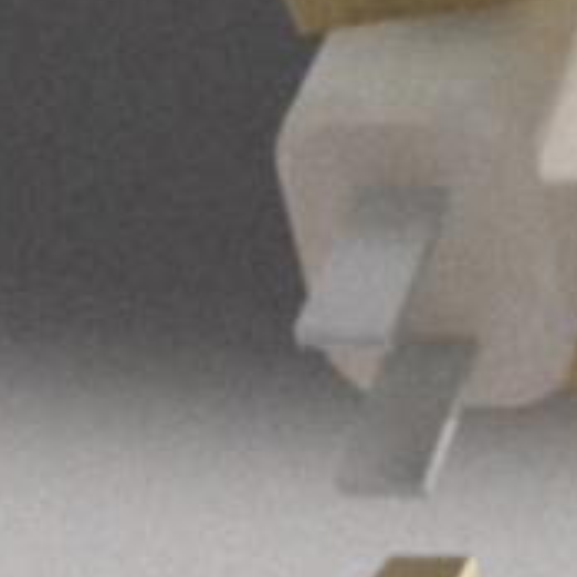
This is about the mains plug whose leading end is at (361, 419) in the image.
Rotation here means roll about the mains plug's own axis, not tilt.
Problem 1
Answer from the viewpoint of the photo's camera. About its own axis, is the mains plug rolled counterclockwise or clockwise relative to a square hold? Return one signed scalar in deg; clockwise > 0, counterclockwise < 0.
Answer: 11.0
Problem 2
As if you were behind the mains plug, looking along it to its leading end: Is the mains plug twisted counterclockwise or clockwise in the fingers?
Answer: counterclockwise
